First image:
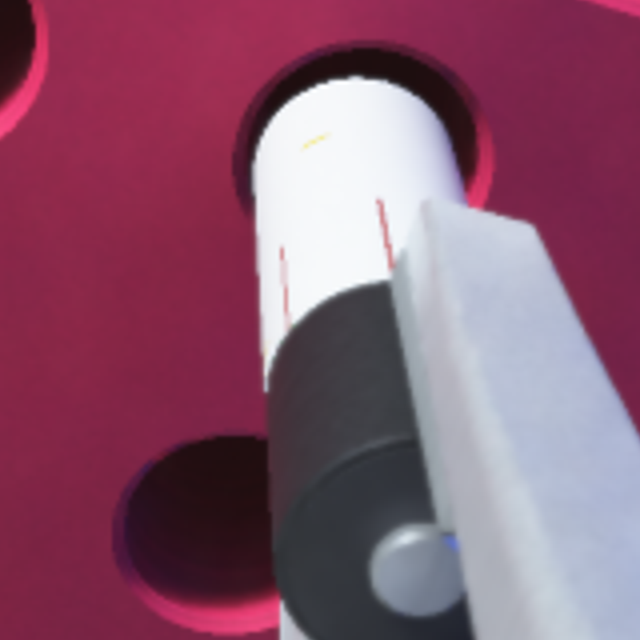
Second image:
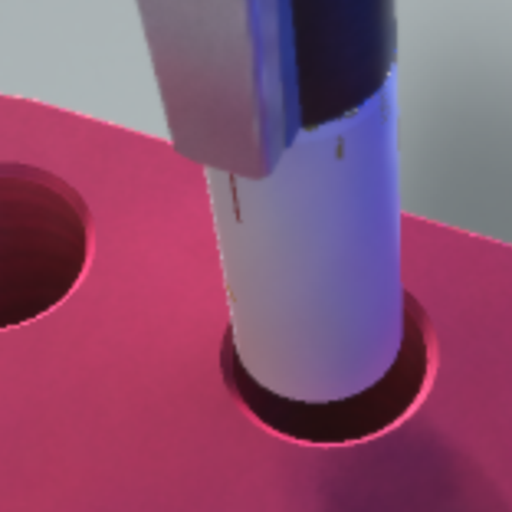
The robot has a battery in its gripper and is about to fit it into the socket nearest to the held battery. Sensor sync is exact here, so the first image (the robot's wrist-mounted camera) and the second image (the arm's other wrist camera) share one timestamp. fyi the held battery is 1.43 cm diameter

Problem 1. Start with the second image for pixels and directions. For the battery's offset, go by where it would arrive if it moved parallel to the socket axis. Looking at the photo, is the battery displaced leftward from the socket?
Yes

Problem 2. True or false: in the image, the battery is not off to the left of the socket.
False
